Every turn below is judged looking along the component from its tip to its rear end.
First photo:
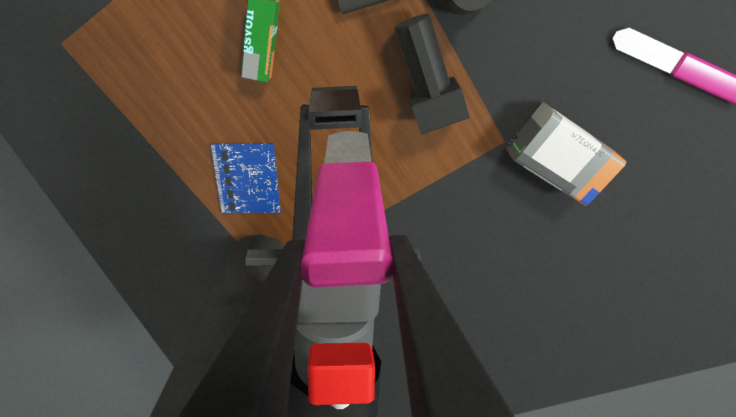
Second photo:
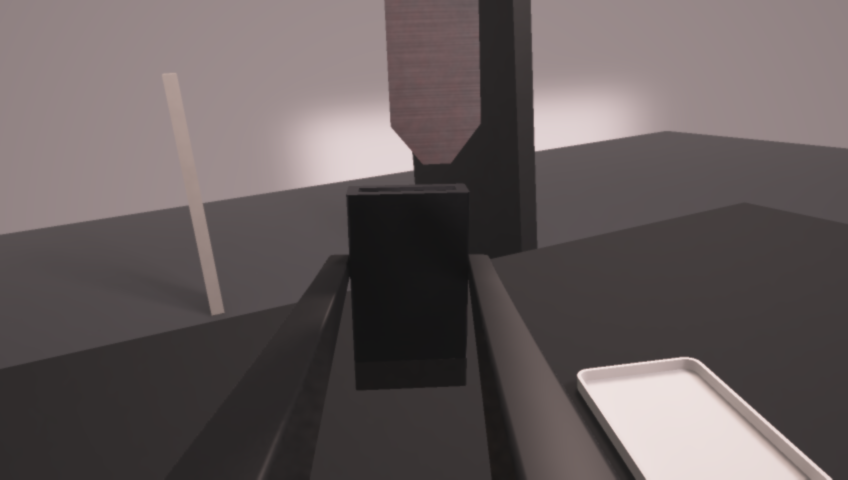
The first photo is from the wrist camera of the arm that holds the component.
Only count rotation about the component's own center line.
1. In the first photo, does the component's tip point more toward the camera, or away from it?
Away
